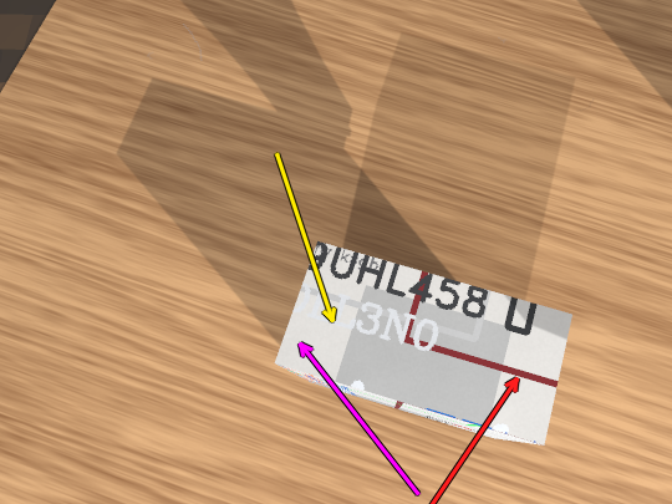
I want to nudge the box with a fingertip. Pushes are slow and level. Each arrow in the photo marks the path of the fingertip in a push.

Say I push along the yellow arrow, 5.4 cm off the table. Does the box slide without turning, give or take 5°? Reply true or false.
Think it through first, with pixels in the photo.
The push goes from (277, 154) to (332, 320).
In the photo, it goes mostly down.
The center of mass is at (418, 354). Projected to the push's height, it's at (422, 345).
The push's line passes left of the center of mass.
Pushing down, left of the center of mass, turns it counterclockwise.
Answer: false
